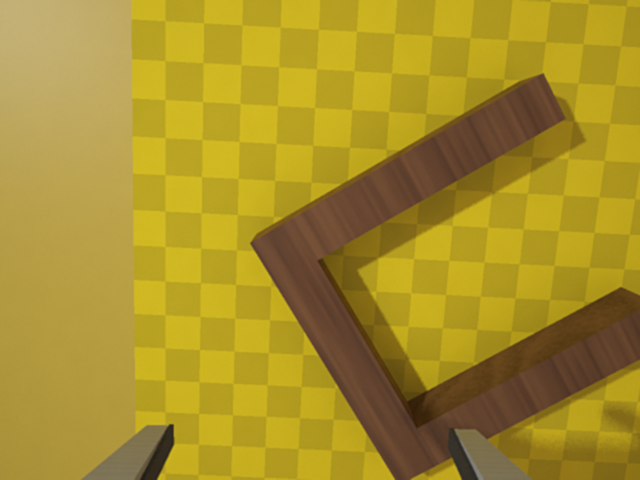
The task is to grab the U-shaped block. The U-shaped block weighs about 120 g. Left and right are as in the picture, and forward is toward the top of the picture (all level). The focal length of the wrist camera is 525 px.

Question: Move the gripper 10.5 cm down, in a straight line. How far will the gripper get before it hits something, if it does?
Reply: All the way

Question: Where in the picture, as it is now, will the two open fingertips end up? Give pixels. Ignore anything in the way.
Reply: [237, 307] and [390, 310]
